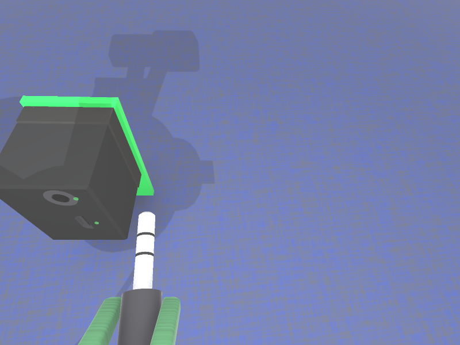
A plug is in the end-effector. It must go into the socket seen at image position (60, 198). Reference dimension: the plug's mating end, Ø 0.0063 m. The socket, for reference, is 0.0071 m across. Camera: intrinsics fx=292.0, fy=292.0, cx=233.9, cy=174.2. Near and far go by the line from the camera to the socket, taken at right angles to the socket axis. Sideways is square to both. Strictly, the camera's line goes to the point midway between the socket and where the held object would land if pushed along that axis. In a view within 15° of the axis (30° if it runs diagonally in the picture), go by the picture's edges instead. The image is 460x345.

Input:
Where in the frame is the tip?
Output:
(147, 214)
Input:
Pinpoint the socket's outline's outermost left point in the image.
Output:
(51, 196)
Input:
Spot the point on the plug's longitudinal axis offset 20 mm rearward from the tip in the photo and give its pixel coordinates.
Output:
(144, 264)
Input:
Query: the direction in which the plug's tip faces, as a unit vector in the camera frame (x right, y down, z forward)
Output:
[-0.11, -0.83, 0.55]
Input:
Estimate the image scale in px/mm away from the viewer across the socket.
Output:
1.0
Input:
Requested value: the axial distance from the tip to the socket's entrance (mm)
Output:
9
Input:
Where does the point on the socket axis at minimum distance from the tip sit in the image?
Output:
(53, 218)
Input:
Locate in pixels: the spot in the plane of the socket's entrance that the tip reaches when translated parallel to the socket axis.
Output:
(150, 193)
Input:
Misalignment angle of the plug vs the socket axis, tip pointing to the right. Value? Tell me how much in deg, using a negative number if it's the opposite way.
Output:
-5
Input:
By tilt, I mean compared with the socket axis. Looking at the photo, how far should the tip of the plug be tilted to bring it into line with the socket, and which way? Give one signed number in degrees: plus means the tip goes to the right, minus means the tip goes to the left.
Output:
5°
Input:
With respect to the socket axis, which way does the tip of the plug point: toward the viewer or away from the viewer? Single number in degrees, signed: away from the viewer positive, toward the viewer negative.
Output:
+3
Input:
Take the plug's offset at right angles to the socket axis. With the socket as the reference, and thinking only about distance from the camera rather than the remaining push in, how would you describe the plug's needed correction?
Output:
Further from the camera
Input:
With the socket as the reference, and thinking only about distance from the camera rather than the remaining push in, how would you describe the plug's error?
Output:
Closer to the camera than the target
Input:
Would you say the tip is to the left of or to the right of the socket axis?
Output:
right
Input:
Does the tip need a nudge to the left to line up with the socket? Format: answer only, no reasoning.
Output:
yes
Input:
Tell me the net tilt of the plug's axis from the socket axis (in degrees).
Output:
6
